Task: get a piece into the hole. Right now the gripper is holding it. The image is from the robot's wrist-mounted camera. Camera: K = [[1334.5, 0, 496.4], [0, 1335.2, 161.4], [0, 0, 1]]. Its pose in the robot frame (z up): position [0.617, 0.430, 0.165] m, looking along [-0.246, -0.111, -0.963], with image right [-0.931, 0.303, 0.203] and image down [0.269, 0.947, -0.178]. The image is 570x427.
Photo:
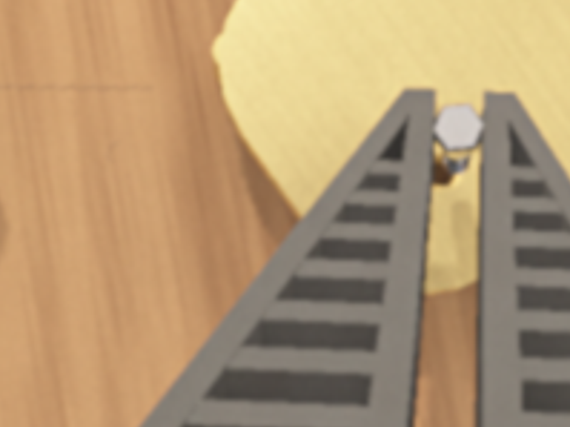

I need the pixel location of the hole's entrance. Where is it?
x=442, y=171
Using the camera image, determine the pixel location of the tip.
x=456, y=162
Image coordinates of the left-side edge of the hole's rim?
x=428, y=171
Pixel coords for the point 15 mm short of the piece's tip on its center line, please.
x=458, y=138
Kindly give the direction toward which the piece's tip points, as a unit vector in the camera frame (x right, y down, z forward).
[-0.04, 0.16, 0.99]
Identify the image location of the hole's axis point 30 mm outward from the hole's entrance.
x=494, y=118
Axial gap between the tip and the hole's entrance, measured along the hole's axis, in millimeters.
Hard to tell from nearly end-on: probably 0 to 14 mm. A side view would settle it.
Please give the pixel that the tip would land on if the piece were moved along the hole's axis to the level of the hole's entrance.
x=447, y=172
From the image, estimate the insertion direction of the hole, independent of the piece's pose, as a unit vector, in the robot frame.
[0.00, 0.00, -1.00]
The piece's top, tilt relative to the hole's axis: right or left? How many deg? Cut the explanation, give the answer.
9.6° left
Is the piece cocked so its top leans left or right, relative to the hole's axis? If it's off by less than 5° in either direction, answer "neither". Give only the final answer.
left
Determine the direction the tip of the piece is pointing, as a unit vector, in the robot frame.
[-0.17, 0.03, -0.99]
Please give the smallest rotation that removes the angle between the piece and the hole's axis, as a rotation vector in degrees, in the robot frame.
[-2, -10, 0]
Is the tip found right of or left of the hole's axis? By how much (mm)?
0.5 mm right
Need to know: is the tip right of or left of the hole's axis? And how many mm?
0.5 mm right
